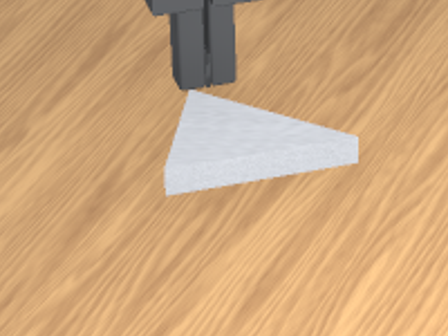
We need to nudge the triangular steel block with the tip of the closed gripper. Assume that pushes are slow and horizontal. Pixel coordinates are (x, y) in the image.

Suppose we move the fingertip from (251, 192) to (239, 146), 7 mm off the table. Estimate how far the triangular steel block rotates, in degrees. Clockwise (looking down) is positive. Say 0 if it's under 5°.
0
